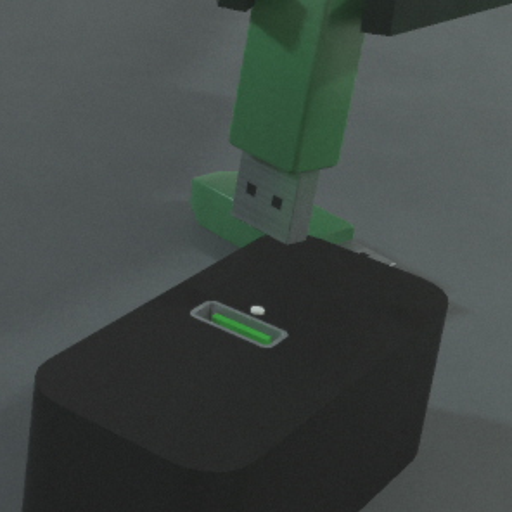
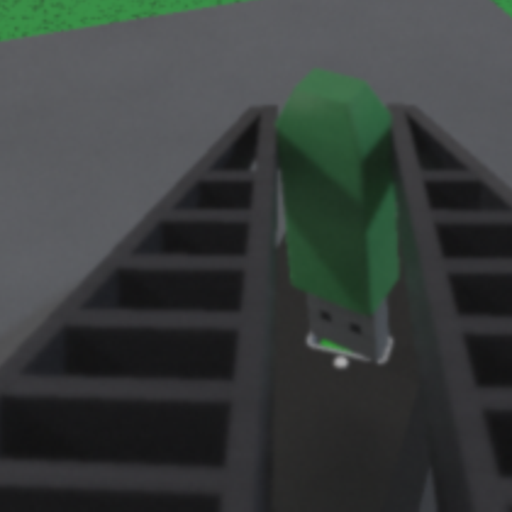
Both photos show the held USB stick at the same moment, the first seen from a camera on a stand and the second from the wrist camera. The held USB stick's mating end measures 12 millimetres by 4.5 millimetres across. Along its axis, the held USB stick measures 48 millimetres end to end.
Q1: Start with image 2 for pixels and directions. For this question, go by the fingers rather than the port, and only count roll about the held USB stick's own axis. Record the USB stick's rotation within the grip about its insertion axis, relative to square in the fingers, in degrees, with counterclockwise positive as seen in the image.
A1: -31°
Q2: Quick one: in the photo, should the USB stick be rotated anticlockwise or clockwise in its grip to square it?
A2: It should be rotated anticlockwise in its grip.
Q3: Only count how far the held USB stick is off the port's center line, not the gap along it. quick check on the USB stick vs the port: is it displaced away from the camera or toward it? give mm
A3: toward the camera, 11.4 mm
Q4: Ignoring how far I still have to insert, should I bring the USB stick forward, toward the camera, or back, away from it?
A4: I should bring it back.
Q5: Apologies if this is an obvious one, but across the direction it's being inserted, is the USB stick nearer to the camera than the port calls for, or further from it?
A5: nearer
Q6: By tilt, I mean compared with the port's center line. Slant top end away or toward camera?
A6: away
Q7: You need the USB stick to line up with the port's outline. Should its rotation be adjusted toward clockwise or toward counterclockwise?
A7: It should be adjusted toward counterclockwise.
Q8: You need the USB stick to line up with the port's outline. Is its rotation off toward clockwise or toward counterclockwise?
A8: It's off toward clockwise.
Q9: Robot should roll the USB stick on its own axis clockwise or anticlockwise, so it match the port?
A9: anticlockwise
